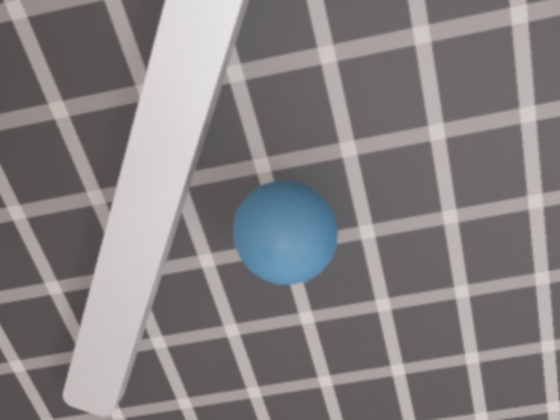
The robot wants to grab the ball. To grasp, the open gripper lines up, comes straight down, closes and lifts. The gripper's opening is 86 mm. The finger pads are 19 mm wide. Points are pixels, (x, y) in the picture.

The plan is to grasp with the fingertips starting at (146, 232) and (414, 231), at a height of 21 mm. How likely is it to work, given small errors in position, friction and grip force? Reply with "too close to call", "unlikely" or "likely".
too close to call
